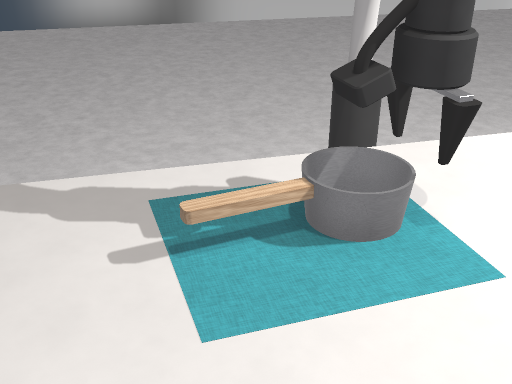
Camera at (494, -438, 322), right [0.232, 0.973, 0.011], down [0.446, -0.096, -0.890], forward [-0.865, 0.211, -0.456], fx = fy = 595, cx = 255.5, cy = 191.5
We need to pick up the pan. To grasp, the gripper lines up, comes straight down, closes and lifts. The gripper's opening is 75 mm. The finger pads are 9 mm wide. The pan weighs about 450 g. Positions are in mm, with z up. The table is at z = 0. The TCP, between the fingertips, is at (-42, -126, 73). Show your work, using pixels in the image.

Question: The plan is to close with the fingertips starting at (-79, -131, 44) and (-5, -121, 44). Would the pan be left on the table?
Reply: Open fingertips: (396, 160) and (436, 187)
Their height above the table: 44 mm
Way in: clear.
Between the pads: nothing. They close 7 mm to the side of it.
Answer: Yes.
